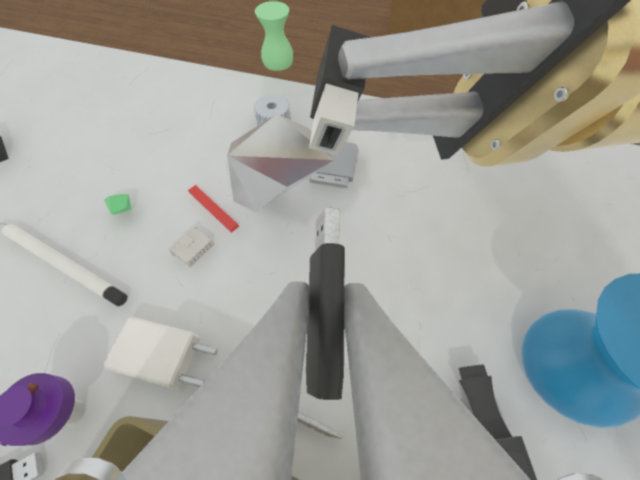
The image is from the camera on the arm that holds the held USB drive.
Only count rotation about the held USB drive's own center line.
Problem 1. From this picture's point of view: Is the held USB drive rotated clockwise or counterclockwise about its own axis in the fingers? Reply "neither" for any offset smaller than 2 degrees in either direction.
clockwise
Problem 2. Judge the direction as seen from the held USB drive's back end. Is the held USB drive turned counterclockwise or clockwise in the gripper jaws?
clockwise
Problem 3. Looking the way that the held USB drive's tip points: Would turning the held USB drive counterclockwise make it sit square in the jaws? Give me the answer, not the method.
yes
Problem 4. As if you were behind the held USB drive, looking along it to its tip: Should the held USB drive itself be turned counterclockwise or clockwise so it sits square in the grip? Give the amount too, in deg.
15.0 degrees counterclockwise
